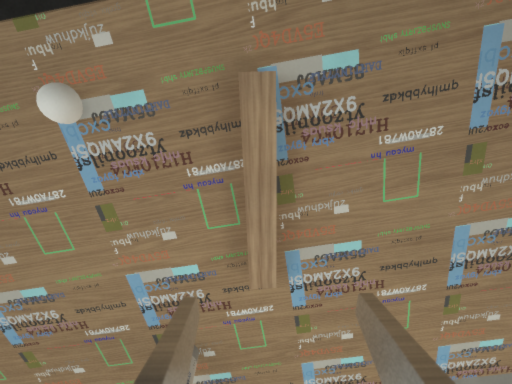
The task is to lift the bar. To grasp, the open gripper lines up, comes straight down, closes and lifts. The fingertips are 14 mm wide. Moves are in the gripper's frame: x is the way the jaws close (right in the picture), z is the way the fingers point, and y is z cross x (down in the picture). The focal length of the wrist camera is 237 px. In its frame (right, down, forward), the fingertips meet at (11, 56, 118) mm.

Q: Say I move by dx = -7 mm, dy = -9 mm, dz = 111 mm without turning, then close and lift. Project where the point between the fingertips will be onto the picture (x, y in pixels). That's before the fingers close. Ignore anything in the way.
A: (259, 201)

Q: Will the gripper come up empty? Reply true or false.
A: true

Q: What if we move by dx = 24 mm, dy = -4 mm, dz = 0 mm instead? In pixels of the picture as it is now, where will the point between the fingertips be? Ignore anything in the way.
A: (326, 298)

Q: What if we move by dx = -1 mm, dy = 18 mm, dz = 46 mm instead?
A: (269, 272)
